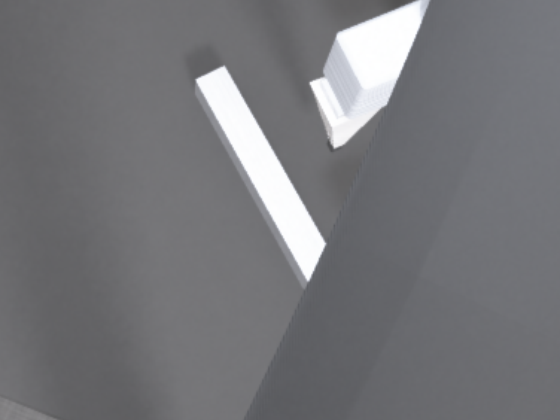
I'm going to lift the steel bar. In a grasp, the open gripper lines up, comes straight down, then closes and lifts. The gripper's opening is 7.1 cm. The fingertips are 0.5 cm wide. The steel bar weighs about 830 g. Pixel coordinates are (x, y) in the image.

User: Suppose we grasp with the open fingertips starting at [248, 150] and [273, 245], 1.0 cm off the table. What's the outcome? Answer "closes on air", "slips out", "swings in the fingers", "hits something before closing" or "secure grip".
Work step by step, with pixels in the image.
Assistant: Way in: a finger hits the steel bar at [254, 140].
Answer: hits something before closing
